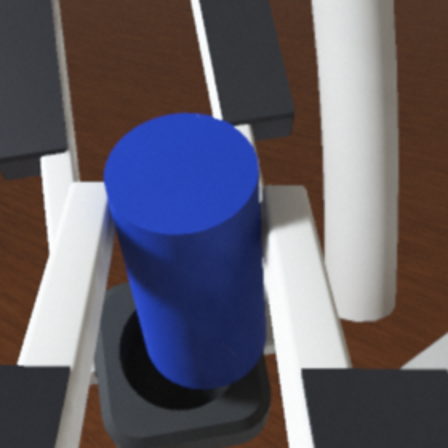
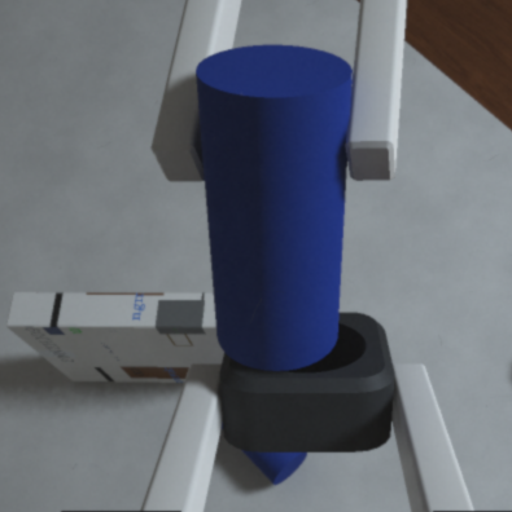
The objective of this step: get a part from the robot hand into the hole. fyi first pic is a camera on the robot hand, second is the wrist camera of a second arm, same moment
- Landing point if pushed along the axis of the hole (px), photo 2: [277, 346]
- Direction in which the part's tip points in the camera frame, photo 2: [-0.02, 0.77, 0.64]
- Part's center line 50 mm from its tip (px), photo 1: [183, 185]
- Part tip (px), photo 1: [206, 332]
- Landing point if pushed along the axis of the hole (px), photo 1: [206, 337]

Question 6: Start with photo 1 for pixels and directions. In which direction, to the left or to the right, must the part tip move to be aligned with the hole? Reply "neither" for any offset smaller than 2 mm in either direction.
Left

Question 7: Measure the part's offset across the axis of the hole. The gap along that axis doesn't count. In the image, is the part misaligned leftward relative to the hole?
No
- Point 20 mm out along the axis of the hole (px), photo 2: [305, 254]
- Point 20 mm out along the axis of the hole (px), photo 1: [175, 319]
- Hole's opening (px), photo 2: [305, 343]
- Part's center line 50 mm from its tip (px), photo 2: [274, 94]
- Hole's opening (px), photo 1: [180, 348]
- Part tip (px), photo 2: [277, 331]
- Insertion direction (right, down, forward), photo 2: [0.00, 0.89, 0.45]

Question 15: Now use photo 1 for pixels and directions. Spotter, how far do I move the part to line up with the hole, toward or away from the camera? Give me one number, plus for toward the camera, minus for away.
+1 mm

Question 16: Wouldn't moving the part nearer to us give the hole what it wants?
Yes

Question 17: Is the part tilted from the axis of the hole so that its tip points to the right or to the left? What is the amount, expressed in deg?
Right, 1°

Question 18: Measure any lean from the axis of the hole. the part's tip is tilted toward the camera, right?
yes

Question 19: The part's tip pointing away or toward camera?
toward

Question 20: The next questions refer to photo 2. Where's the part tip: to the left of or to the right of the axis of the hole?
Left

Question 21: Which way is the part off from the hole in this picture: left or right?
left

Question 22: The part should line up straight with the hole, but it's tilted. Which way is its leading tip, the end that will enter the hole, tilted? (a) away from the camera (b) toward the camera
a

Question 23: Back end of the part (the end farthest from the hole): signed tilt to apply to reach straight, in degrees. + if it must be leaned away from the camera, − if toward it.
13°
